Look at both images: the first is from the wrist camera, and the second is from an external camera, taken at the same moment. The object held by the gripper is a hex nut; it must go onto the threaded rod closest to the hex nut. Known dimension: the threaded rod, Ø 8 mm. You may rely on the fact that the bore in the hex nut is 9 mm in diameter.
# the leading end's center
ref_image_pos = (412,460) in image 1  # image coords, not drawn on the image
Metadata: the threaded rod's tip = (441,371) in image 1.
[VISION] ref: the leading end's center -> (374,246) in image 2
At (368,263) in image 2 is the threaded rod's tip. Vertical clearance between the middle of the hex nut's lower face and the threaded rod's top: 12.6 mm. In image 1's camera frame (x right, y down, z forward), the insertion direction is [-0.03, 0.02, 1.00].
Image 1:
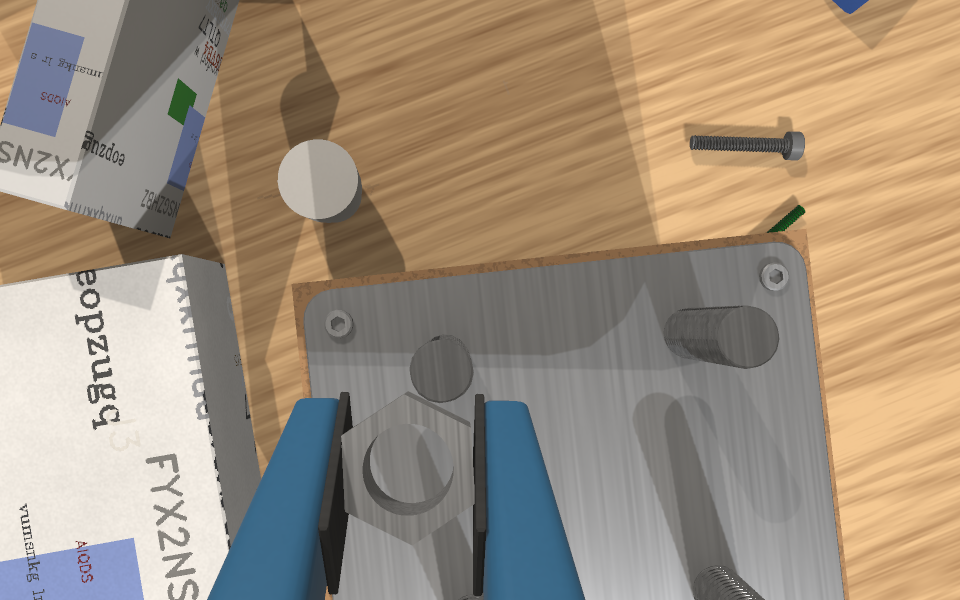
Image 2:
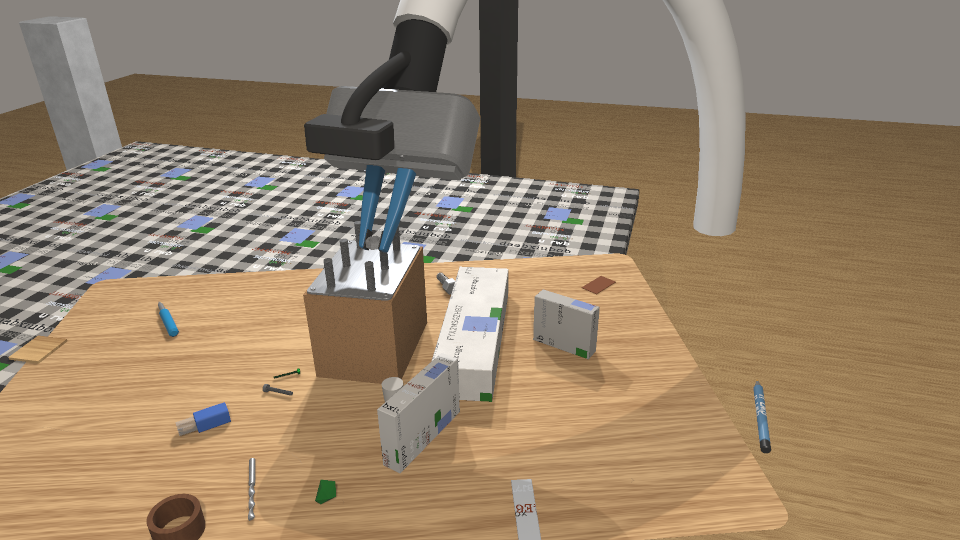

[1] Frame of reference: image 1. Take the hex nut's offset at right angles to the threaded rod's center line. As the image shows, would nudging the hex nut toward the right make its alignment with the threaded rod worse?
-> No
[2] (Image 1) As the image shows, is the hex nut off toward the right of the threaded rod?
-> No
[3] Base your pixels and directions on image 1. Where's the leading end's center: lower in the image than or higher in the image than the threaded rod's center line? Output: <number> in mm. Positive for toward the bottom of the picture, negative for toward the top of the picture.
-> 8.7
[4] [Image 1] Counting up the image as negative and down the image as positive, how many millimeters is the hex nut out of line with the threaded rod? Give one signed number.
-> +8.7 mm
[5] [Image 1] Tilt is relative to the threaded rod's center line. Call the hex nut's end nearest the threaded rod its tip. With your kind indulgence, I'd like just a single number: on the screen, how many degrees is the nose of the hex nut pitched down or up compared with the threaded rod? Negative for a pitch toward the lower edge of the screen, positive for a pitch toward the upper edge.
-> -2°
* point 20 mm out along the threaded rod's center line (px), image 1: (437,384)
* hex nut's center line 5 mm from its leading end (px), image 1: (409,467)
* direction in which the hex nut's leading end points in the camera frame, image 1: [-0.03, 0.06, 1.00]
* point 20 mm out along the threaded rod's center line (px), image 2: (366,242)
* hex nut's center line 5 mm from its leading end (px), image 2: (374,241)
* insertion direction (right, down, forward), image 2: [0.01, 0.88, 0.48]
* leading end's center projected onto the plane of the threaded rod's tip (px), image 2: (375,258)
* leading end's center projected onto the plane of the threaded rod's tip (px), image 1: (417,442)
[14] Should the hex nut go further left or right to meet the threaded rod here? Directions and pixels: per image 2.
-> left
